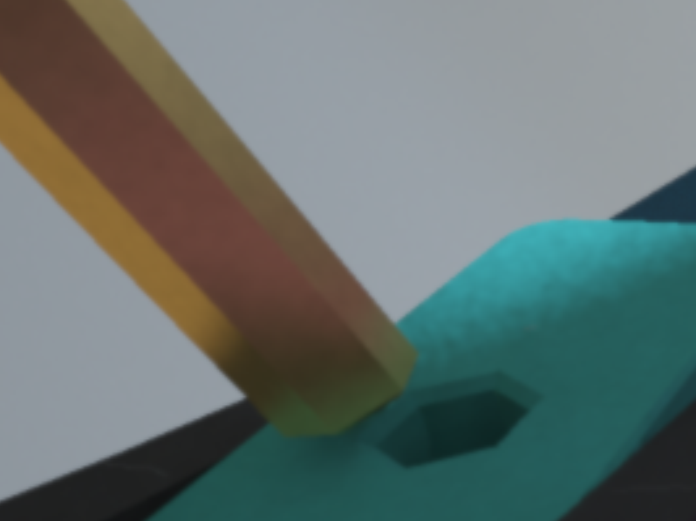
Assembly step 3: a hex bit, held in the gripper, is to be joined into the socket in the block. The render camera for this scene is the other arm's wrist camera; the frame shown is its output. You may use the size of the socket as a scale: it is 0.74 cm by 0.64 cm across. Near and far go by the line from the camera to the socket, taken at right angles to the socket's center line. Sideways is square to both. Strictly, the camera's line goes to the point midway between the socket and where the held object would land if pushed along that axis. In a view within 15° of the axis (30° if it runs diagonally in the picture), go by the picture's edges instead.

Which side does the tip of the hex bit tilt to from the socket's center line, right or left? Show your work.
Tip at (358, 399)
20 mm back along its center line: (76, 84)
If it were straight, that would be at (239, 49)
The difference has a component of 171.4 px left
At about 29.32 px/mm, that's 171.4 / 29.32 = 5.8 mm
Its back end leans asin(5.8 / 20) = 17° that way, so its tip points right
Final answer: right
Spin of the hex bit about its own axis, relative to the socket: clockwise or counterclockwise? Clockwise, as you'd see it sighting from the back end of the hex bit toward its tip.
counterclockwise
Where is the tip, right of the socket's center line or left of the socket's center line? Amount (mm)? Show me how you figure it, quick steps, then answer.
Tip at (358, 399), socket at (451, 417)
Gap along the axis ≈ 1.9 mm
Pushed straight in, it lands at (368, 427)
Its miss has a component of 81.9 px left
Scale that way ≈ 22.78 px/mm
Offset = 81.9 / 22.78 = 3.6 mm
Final answer: 3.6 mm left
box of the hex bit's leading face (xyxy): [301, 364, 413, 436]
